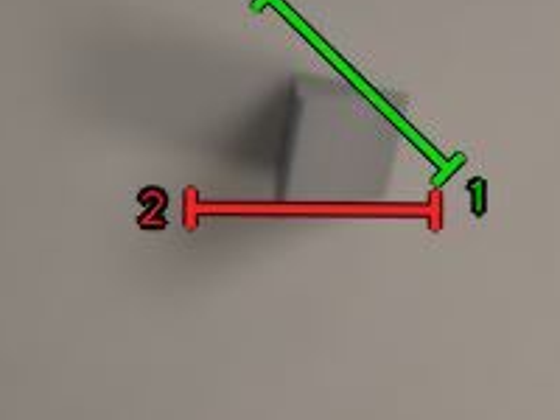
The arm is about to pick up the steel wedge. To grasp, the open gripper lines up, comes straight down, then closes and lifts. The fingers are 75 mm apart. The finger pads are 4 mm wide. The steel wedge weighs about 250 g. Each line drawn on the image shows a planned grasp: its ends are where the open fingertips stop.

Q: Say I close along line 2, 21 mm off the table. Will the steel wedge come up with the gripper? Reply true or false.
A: false
